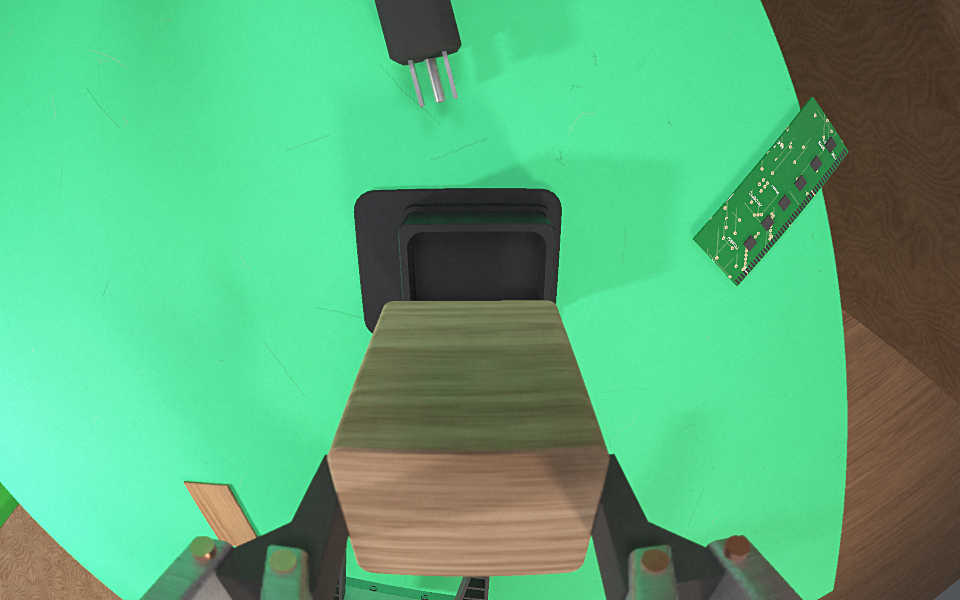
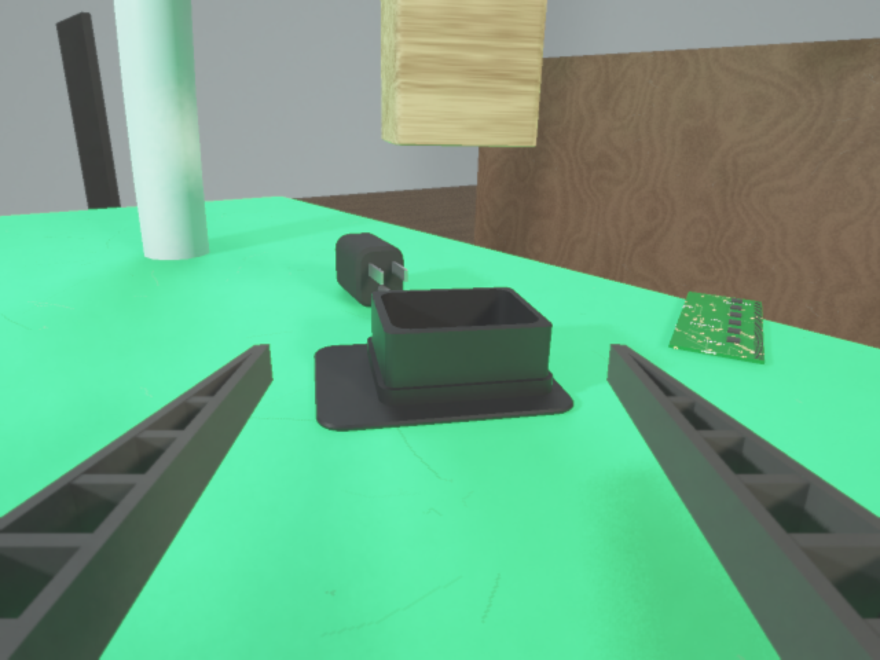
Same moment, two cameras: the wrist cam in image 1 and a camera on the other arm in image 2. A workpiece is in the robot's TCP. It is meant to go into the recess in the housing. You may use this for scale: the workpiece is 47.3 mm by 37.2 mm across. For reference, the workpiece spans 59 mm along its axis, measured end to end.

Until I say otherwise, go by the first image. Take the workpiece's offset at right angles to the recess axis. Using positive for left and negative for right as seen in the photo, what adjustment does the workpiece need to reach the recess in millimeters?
-2.3 mm
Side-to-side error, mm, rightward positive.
-2.3 mm
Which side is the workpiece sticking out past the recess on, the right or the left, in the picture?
left
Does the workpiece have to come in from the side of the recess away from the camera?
No
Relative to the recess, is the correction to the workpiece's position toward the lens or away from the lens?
Away from the lens
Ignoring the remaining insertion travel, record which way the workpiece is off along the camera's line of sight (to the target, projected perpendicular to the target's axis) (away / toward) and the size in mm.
Toward, 1.5 mm
